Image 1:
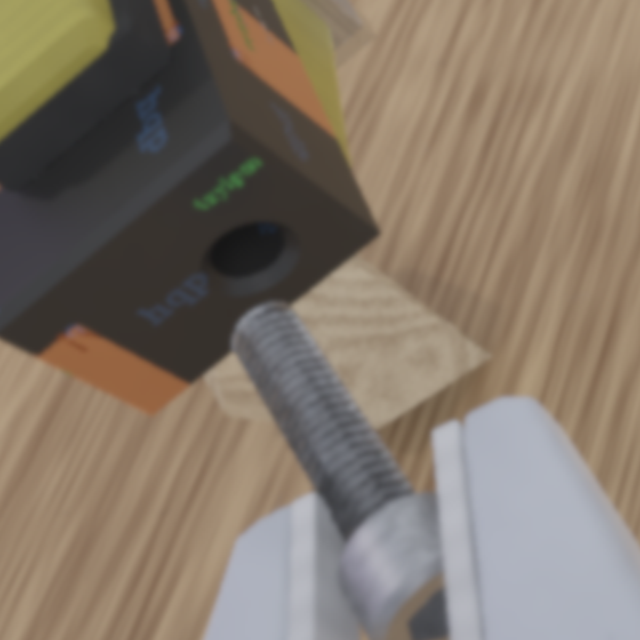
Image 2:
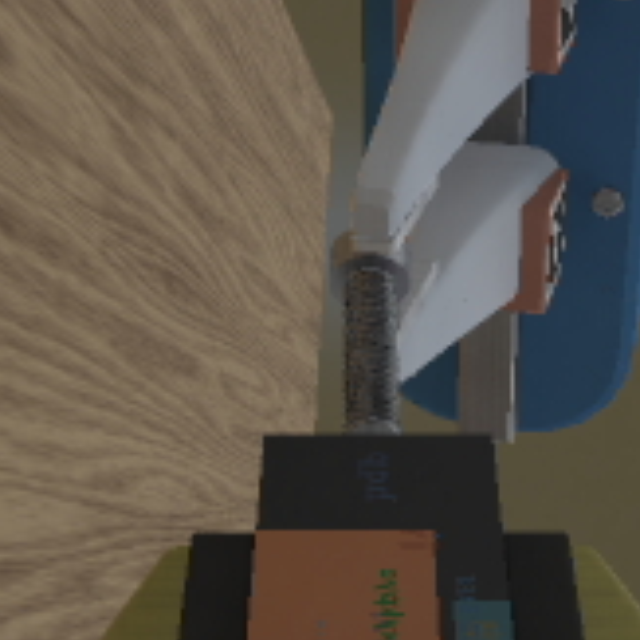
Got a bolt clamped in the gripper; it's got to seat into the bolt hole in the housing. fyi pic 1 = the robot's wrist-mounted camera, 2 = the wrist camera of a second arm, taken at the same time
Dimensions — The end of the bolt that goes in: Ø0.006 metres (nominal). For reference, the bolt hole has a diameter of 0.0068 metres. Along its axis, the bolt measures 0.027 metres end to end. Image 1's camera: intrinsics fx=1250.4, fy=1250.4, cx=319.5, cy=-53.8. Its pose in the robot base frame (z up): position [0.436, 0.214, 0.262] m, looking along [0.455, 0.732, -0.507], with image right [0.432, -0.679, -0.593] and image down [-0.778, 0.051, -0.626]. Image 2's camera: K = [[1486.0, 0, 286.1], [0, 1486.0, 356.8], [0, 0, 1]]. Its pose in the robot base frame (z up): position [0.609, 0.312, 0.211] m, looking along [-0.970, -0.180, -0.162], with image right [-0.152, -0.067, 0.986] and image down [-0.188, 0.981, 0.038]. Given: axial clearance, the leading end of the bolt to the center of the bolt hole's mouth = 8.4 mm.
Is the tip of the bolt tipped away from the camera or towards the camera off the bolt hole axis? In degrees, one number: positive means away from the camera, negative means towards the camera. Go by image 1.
5

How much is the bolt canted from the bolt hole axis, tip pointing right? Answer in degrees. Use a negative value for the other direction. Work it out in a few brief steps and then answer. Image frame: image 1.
Tip at [264, 330]
20 mm back along its center line: [385, 523]
If it were straight, that would be at [342, 561]
The difference has a component of 53.2 px right
At about 15.01 px/mm, that's 53.2 / 15.01 = 3.5 mm
Its rear end leans asin(3.5 / 20) = 10° that way, so its tip points left
Answer: -10

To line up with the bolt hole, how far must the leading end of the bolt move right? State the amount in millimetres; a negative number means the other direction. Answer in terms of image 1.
0.8

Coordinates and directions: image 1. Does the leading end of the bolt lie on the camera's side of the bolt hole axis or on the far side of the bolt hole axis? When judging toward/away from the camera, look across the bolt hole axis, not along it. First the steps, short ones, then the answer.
Image 1: tip at [264, 330], bolt hole at [250, 259]
Image 2: tip at [371, 438], bolt hole at [358, 492]
Let g be the gap along the axis, d the offset away from image 1's camera, and s the offset to the right in image 1
s ≈ -0.8 mm
In image 1 it looks 5.6 mm out along the axis: 0.76 g + 0.65 d = 5.6
In image 2 it looks 5.7 mm out along the axis: 0.69 g - 0.34 d + 0.64 s = 5.7
Solving: g = 8.4 mm, d = -1.2 mm
Answer: Camera's side

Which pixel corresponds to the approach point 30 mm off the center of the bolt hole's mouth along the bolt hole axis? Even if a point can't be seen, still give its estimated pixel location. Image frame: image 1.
[363, 587]

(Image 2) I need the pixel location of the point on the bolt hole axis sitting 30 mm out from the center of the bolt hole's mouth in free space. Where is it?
[359, 312]

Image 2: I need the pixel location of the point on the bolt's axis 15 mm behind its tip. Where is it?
[370, 330]

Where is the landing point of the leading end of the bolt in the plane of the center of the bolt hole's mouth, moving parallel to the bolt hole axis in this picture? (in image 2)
[372, 494]

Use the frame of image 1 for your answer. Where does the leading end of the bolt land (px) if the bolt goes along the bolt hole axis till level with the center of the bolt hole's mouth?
[238, 254]
